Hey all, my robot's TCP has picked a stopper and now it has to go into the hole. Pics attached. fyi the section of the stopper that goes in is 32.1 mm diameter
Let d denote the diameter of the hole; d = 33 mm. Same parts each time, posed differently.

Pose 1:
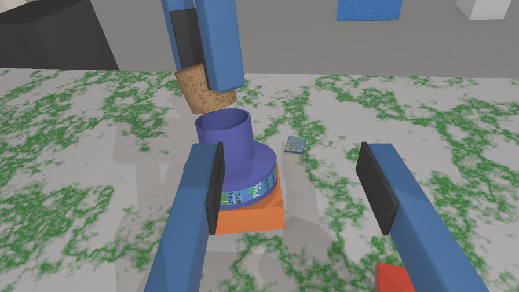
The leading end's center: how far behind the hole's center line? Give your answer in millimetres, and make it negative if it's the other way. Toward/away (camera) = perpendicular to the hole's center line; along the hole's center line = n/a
+1.1
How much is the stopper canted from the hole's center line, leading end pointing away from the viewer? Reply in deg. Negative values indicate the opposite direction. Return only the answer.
-7
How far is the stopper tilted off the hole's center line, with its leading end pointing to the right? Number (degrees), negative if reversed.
+8
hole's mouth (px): (222, 118)

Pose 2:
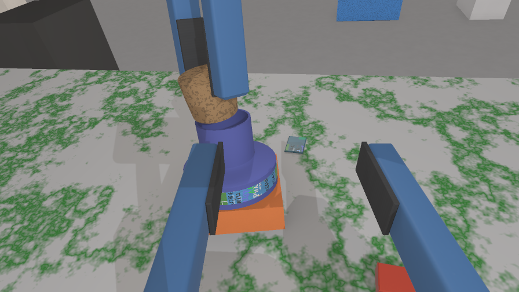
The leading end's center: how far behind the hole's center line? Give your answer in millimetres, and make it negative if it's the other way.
+2.9
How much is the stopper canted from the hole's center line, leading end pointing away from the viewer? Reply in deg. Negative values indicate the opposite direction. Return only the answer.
+7
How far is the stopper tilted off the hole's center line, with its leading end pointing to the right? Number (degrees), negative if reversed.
+4
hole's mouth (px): (222, 118)

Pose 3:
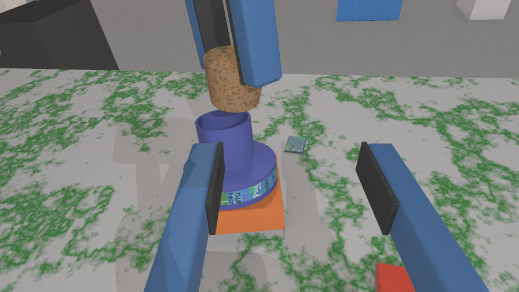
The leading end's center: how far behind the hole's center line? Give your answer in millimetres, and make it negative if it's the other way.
-8.3
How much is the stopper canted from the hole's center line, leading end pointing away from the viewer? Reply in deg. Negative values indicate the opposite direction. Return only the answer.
+15
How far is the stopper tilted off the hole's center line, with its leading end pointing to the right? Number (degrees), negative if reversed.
-6
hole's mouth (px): (222, 118)

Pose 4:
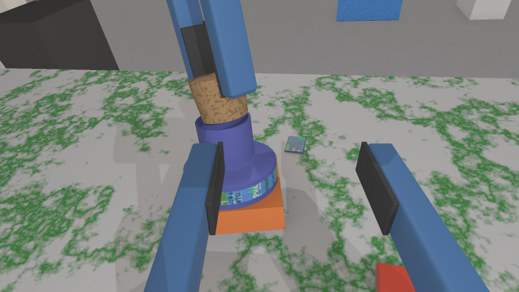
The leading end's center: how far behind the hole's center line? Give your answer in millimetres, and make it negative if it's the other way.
-1.8
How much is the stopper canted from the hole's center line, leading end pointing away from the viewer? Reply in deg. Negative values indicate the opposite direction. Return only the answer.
-7
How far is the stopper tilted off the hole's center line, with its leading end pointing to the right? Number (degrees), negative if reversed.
+5
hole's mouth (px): (222, 118)

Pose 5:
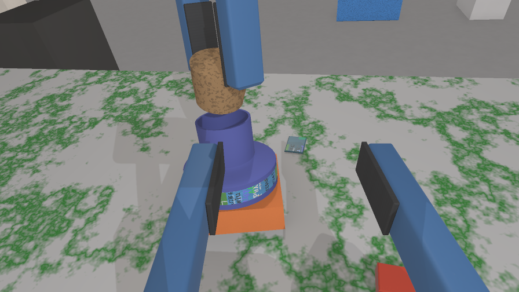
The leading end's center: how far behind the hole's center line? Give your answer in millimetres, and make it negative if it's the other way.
0.0
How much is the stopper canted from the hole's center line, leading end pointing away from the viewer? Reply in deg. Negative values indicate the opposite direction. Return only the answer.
+19
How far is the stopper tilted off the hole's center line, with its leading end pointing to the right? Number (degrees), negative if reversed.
-8
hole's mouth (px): (222, 118)
